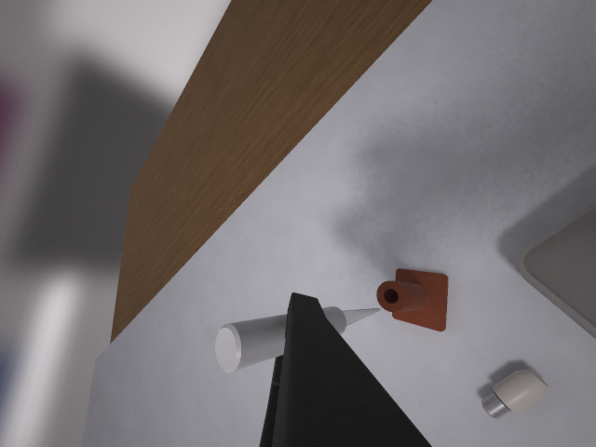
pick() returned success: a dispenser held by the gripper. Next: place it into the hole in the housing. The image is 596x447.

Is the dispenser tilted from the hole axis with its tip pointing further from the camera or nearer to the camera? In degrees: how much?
1° further

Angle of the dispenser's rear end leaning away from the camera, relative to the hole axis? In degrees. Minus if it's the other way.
-1
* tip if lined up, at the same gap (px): (384, 295)

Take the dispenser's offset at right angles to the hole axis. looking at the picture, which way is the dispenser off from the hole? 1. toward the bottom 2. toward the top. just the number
1

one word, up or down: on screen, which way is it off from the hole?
down
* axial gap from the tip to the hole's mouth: 10.2 mm

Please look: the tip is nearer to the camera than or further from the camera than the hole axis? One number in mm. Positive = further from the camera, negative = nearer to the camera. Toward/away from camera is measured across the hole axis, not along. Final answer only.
4.9

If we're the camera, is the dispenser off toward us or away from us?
away from us
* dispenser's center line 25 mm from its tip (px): (362, 313)
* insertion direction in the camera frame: [0.67, 0.23, 0.70]
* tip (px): (379, 309)
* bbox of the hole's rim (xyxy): [383, 288, 398, 303]
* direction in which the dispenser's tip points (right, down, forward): [0.66, 0.17, 0.73]
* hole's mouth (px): (390, 296)
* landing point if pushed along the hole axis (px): (385, 309)
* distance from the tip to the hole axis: 9.7 mm
